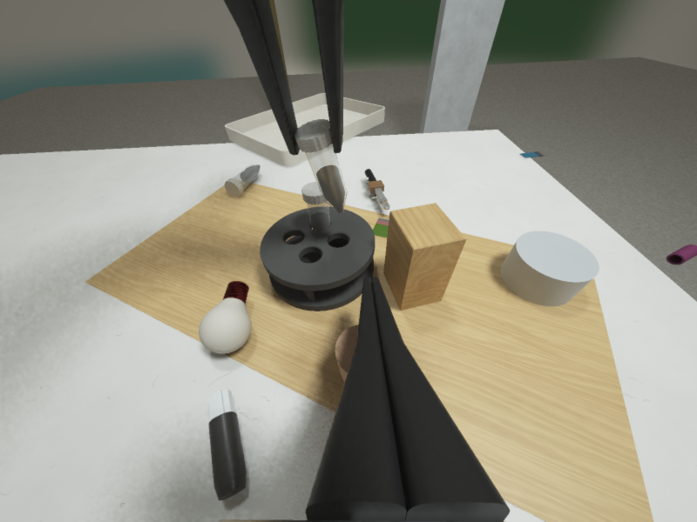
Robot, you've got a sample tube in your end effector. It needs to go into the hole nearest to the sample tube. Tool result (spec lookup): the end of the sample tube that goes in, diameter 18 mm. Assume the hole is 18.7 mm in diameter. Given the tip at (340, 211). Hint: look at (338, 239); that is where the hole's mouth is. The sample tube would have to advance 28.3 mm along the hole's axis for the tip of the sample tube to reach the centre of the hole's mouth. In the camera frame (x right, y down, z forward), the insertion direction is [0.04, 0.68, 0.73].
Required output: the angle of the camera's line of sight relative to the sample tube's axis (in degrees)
50
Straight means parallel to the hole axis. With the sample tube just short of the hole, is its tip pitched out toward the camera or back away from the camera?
Back away from the camera
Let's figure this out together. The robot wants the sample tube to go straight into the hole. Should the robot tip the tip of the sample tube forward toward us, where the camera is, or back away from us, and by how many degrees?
Forward toward us, 5 degrees.
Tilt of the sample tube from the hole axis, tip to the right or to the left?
right
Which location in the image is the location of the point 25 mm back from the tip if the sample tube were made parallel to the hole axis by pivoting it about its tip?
(338, 182)
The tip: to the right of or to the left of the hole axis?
right
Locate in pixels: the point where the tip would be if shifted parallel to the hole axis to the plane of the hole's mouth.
(342, 239)
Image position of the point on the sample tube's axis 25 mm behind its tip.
(331, 185)
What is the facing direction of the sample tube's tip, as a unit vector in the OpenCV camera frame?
[0.23, 0.59, 0.78]
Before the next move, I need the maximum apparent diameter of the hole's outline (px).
22
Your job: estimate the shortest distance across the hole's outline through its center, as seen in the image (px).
15
